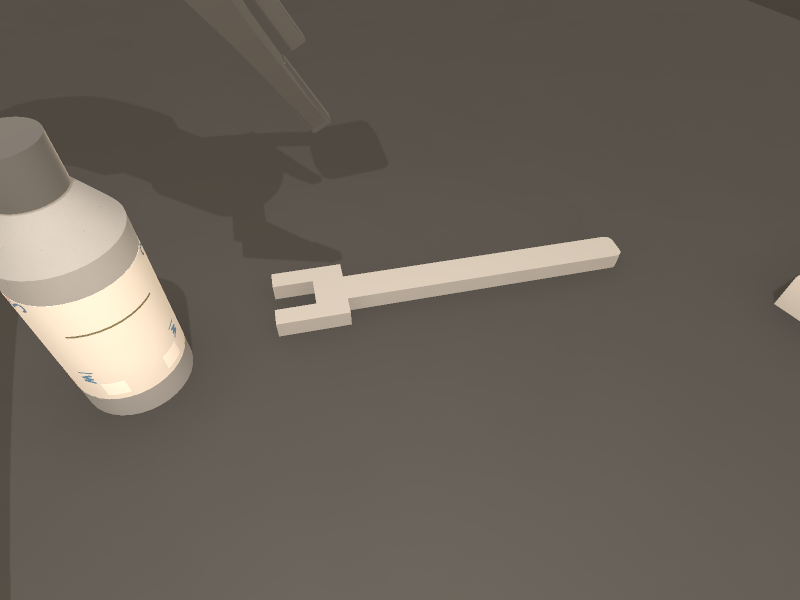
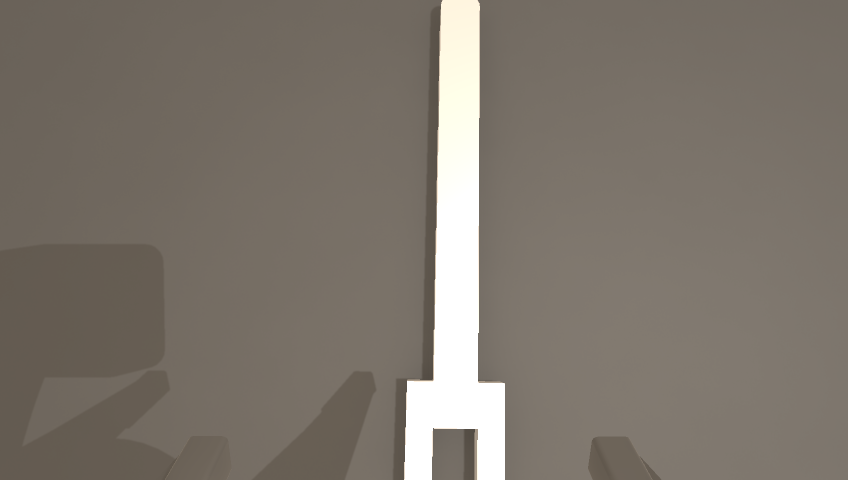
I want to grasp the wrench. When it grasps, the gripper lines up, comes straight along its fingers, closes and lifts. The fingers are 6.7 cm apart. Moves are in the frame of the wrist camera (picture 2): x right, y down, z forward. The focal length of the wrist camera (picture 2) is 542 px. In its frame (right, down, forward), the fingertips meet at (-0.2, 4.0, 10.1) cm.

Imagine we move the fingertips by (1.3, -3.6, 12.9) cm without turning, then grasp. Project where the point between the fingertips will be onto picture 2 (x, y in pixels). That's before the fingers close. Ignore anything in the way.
(448, 247)

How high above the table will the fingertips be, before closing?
0.4 cm

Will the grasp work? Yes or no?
Yes
